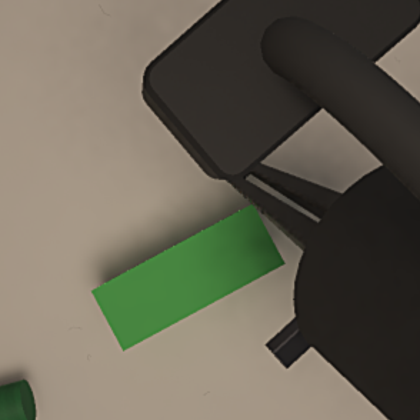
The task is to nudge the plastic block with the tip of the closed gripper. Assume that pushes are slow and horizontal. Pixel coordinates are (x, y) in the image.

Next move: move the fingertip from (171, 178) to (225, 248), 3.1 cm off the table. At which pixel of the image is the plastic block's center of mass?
(186, 275)

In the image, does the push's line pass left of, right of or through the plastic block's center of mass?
Right of it

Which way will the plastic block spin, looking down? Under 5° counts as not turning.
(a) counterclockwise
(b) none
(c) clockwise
c
